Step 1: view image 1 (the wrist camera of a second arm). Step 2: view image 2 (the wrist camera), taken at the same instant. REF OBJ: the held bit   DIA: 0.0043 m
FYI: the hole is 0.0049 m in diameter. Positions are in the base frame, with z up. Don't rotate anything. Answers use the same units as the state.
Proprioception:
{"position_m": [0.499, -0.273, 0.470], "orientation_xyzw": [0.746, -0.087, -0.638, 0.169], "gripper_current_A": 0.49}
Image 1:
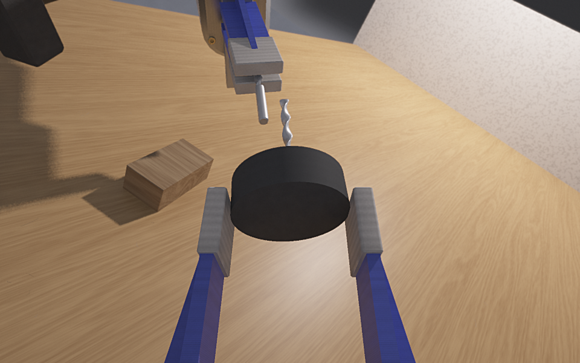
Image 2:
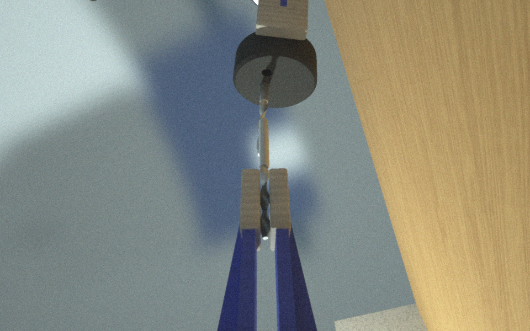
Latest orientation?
[0.746, -0.087, -0.638, 0.169]
